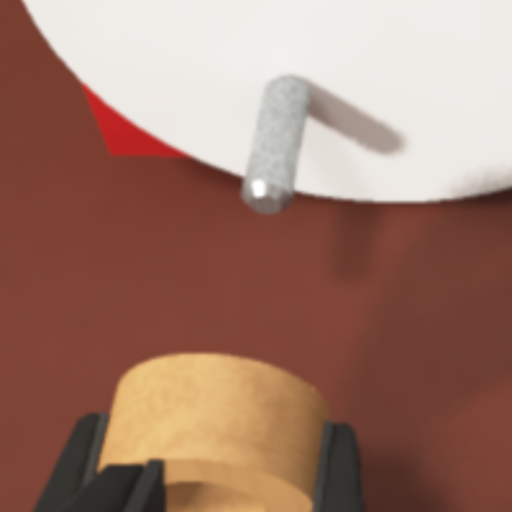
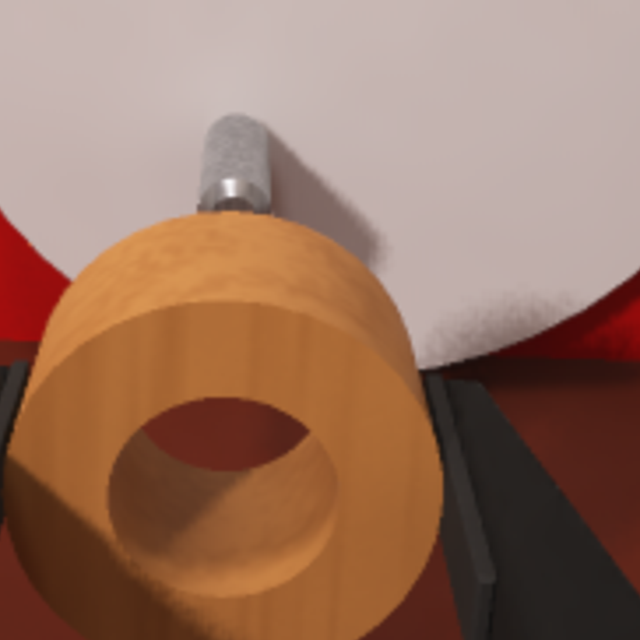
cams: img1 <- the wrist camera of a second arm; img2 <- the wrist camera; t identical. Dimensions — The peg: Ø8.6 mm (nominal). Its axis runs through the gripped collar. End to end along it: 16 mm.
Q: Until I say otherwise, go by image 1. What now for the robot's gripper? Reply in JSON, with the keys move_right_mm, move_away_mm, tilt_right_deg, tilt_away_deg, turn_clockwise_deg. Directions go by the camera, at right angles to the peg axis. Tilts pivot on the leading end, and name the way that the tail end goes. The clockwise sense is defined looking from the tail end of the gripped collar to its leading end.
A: {"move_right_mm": 0.3, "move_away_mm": 0.9, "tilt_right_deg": 0, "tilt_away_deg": 0, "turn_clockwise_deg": 0}
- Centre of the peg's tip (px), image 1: (265, 204)
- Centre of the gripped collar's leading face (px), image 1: (225, 405)
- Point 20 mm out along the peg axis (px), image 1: (246, 304)
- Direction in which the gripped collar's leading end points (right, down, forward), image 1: [0.05, -0.80, 0.60]
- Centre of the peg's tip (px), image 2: (233, 218)
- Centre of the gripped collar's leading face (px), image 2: (227, 385)
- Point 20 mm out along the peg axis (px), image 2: (231, 297)
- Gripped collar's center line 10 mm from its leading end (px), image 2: (225, 451)
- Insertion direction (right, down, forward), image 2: [-0.01, -0.30, 0.95]
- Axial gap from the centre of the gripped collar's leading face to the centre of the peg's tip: 38.5 mm
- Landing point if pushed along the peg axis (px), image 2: (233, 211)
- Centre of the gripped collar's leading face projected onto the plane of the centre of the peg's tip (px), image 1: (264, 201)
